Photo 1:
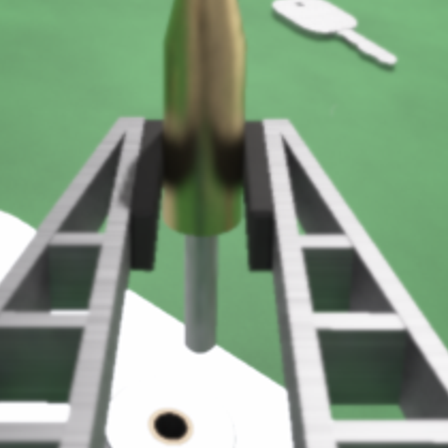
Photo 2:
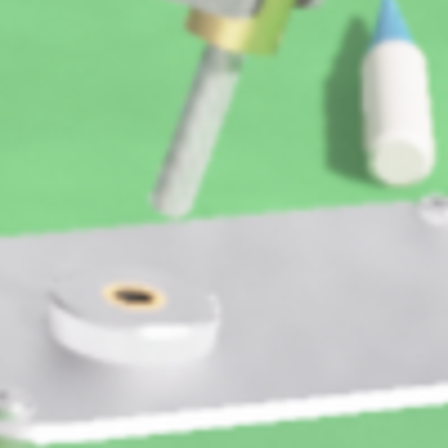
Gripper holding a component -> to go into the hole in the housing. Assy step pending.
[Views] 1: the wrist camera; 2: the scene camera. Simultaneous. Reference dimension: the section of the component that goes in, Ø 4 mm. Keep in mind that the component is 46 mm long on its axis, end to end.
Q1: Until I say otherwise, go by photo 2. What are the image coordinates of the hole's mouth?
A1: [134, 296]
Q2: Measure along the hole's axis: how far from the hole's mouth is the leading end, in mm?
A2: 10.6 mm
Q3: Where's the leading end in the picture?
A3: [166, 211]
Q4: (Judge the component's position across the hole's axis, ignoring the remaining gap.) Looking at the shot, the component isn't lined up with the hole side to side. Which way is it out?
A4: Right
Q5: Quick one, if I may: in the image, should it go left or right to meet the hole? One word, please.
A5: left
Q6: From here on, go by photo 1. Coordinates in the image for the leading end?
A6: [200, 347]
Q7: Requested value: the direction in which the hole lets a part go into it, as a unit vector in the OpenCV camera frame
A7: [-0.21, 0.91, 0.37]
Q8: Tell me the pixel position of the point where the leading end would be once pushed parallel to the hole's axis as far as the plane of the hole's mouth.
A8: [183, 411]
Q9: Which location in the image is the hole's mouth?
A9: [170, 426]
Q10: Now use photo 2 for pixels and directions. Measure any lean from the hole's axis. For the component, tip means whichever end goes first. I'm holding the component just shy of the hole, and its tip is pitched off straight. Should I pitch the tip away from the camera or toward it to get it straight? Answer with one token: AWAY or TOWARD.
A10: AWAY
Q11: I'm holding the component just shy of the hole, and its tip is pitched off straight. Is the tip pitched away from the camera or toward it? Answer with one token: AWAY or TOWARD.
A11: TOWARD
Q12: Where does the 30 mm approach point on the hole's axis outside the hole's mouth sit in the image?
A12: [183, 14]
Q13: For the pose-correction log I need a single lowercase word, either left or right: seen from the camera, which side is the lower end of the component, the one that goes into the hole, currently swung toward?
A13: left
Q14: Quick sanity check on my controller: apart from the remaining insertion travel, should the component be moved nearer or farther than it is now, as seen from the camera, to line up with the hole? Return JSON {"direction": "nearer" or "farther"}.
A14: {"direction": "farther"}
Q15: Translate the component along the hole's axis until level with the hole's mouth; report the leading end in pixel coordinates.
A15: [149, 308]
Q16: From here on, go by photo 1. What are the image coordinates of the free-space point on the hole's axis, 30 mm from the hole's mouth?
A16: [219, 228]
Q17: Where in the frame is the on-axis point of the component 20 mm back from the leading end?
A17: [202, 200]
